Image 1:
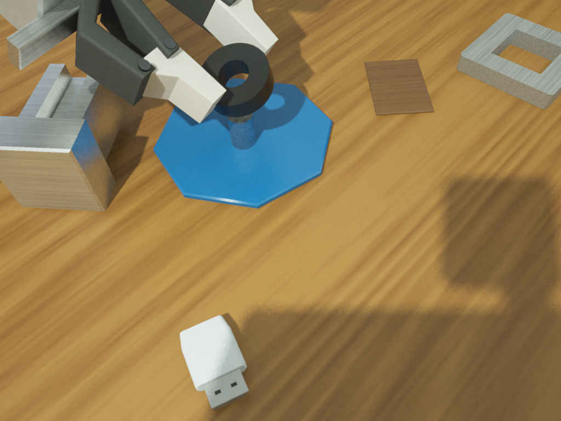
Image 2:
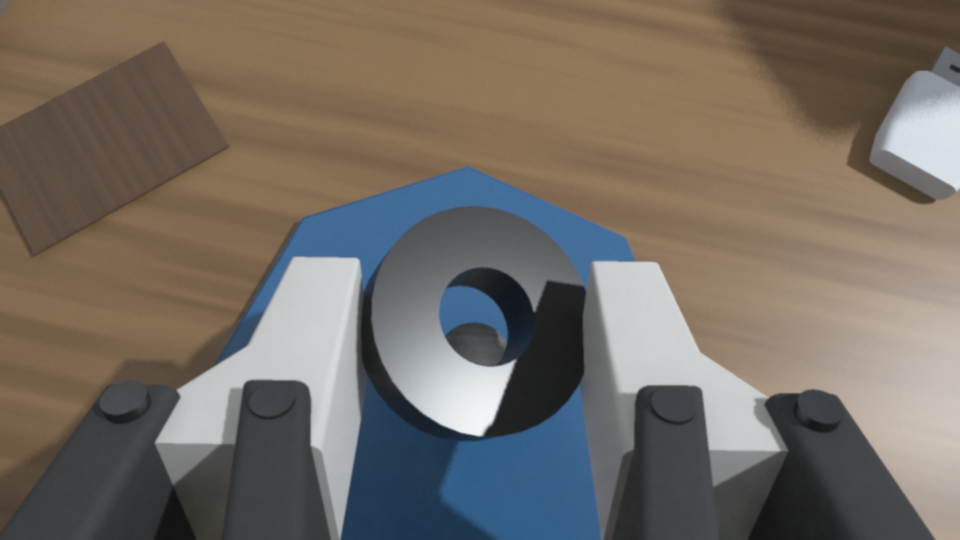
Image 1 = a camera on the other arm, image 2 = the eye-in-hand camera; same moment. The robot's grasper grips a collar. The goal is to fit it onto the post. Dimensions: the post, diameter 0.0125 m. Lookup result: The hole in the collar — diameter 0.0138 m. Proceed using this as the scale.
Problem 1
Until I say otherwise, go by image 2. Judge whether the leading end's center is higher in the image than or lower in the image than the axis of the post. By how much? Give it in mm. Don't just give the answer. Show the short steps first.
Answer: Leading end at (464, 331), post at (473, 358)
Gap along the axis ≈ 16.0 mm
Pushed straight on, it lands at (465, 351)
Its miss has a component of 7.0 px toward the top of the picture
Scale that way ≈ 5.89 px/mm
Offset = 7.0 / 5.89 = 1.2 mm
Final answer: higher, 1.2 mm
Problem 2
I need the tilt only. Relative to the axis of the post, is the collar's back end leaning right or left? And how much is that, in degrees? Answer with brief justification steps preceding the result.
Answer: Leading end at (464, 331)
10 mm back along its center line: (487, 316)
If it were straight, that would be at (463, 315)
The difference has a component of 24.5 px right
At about 7.41 px/mm, that's 24.5 / 7.41 = 3.3 mm
Its back end leans asin(3.3 / 10) = 19° that way, so its leading end points left
Final answer: right, 19°
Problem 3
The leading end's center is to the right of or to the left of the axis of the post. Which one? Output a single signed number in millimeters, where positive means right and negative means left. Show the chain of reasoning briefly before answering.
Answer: Leading end at (464, 331), post at (473, 358)
Gap along the axis ≈ 16.0 mm
Pushed straight on, it lands at (465, 351)
Its miss has a component of 8.6 px left
Scale that way ≈ 5.94 px/mm
Offset = 8.6 / 5.94 = 1.4 mm
Final answer: -1.4
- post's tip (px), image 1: (239, 114)
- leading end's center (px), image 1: (240, 86)
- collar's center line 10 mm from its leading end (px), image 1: (233, 73)
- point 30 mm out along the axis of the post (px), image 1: (232, 61)
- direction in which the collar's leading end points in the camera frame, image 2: [-0.34, 0.28, 0.90]
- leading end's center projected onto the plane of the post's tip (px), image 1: (243, 113)
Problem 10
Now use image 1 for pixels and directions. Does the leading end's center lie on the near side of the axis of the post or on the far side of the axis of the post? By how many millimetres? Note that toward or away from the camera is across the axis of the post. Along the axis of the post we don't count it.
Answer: far side, 0.4 mm
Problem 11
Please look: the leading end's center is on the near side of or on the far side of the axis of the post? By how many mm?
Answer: far side, 0.4 mm
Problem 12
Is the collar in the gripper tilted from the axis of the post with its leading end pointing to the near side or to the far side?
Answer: far side
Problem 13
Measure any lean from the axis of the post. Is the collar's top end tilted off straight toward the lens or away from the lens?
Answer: Toward the lens, 15 degrees.
